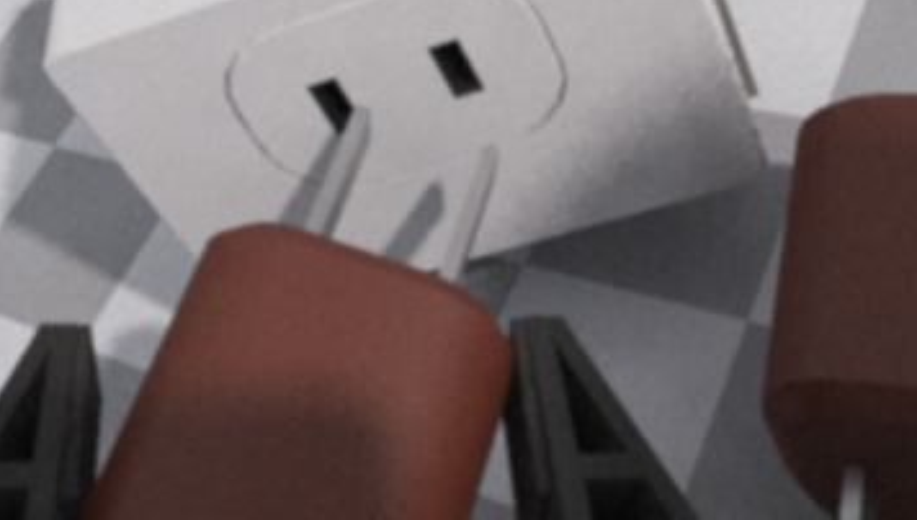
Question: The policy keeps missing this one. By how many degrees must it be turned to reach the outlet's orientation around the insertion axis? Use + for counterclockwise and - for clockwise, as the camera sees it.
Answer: 24.2°
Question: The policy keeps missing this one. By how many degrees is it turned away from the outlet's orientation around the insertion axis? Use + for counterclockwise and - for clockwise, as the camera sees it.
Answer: -24.2°
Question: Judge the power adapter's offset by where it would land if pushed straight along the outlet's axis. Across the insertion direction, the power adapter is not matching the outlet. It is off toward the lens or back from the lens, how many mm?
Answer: Back from the lens, 2 mm.
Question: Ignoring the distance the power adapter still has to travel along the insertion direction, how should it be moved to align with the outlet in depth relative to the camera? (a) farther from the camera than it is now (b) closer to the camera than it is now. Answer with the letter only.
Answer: b
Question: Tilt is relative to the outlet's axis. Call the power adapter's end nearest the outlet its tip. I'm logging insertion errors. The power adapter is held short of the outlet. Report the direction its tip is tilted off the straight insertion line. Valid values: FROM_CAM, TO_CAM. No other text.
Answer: TO_CAM
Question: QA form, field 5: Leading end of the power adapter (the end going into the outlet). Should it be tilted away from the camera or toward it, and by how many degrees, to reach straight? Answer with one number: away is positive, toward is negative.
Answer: 8.8°
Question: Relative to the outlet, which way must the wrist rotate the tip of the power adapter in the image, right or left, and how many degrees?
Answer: Left, 23.5 degrees
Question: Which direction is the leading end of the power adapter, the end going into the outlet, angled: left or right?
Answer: right
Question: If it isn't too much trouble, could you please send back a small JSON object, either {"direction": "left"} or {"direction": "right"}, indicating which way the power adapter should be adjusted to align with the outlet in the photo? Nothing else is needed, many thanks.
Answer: {"direction": "left"}
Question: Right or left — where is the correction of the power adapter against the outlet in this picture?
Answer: Left
